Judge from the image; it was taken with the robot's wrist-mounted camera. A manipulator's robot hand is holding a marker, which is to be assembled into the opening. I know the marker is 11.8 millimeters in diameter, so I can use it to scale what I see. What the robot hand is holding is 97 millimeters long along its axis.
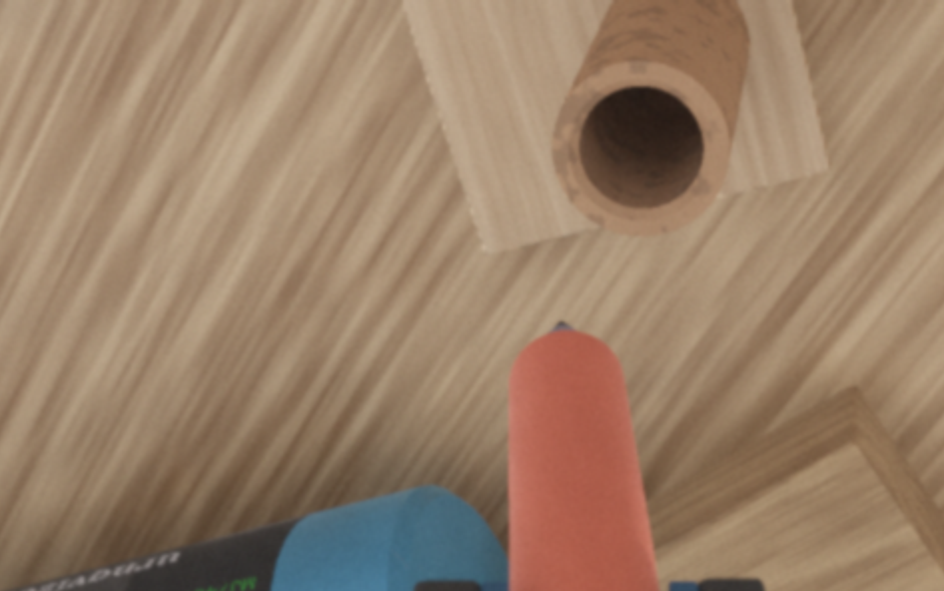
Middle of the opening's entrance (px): (640, 151)
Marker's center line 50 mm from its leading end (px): (577, 508)
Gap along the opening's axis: 10 mm
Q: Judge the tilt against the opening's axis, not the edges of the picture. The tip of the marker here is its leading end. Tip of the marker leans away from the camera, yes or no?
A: Yes
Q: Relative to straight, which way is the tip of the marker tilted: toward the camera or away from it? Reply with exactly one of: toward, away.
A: away
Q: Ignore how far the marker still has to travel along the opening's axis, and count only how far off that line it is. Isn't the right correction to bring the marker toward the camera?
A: Yes
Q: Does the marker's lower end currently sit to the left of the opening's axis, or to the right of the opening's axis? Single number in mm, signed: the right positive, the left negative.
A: -2
